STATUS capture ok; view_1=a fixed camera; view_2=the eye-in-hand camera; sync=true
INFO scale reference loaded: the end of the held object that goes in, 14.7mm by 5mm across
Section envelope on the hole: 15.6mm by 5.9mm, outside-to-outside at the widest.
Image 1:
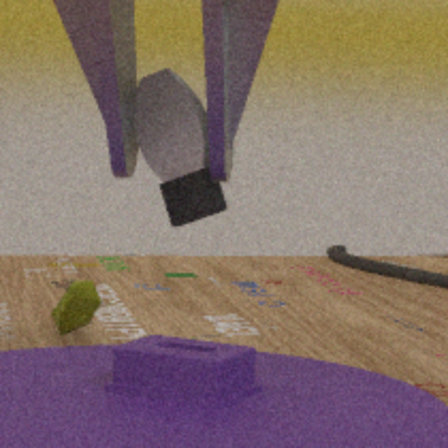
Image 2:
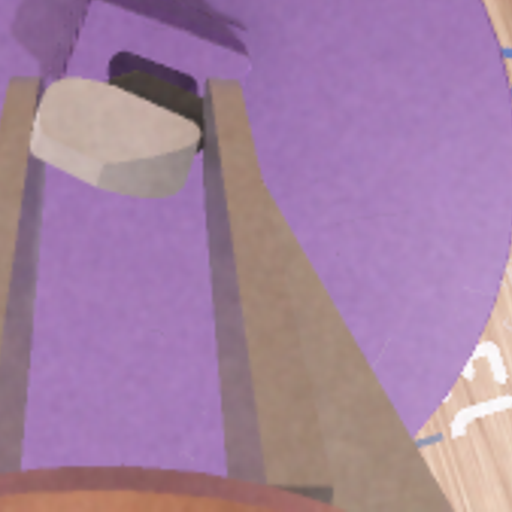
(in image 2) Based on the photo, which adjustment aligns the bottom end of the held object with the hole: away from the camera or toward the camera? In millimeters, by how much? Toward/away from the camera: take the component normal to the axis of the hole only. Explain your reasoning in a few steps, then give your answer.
Image 2: leading end at x=173, y=104, hole at x=153, y=79
Image 1: leading end at x=200, y=218, hole at x=185, y=346
Let g be the gap along the axis, d the offset away from image 2's camera, and s the offset to the right in image 2
s ≈ 2.6 mm
In image 2 it looks 3.3 mm out along the axis: 0.28 g + 0.96 d - 0.03 s = 3.3
In image 1 it looks 30.5 mm out along the axis: 0.98 g - 0.2 d = 30.5
Solving: g = 30.1 mm, d = -5.2 mm
So: 5.2 mm away

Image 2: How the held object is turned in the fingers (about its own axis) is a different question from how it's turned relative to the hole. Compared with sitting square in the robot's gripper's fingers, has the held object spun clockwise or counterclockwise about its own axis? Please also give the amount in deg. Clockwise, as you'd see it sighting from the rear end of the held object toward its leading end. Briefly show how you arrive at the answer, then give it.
Across its leading end, its midline runs from x=127, y=83 to x=222, y=125
Square in the fingers, that would run from x=125, y=100 to x=224, y=108
So it's rolled about 19° clockwise
So: 19 deg clockwise

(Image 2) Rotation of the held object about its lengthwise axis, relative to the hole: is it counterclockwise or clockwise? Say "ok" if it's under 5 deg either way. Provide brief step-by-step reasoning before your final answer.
Across its leading end, its midline runs from x=127, y=83 to x=222, y=125
Matched to the hole, that would run from x=128, y=81 to x=221, y=128
So it's rolled about 3° counterclockwise
So: ok

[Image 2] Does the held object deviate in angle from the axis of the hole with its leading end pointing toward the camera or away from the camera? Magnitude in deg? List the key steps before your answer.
Leading end at x=173, y=104
30 mm back along its center line: x=90, y=147
If it were straight, that would be at x=189, y=199
The difference has a component of 54.5 px toward the camera
At about 9.75 px/mm, that's 54.5 / 9.75 = 5.6 mm
Its rear end leans asin(5.6 / 30) = 11° that way, so its leading end points away from the camera
So: 11 deg away

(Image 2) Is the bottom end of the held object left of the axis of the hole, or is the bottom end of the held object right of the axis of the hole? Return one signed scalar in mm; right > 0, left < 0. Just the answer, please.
2.6

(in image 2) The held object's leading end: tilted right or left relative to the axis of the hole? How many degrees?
19 deg right

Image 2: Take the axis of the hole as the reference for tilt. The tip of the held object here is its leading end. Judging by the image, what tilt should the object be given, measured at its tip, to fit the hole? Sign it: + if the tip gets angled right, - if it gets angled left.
-19°
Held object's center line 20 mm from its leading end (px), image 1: x=175, y=138
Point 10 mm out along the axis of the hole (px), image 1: x=186, y=305
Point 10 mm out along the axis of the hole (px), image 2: x=155, y=99
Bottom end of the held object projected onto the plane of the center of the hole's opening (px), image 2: x=164, y=45
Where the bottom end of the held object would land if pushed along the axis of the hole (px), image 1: x=196, y=342
